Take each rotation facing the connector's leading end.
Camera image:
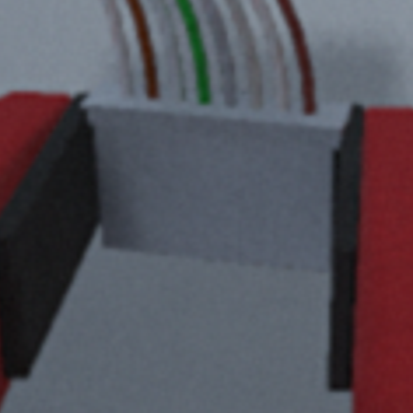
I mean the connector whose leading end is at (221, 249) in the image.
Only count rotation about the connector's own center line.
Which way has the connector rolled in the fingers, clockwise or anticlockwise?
Anticlockwise
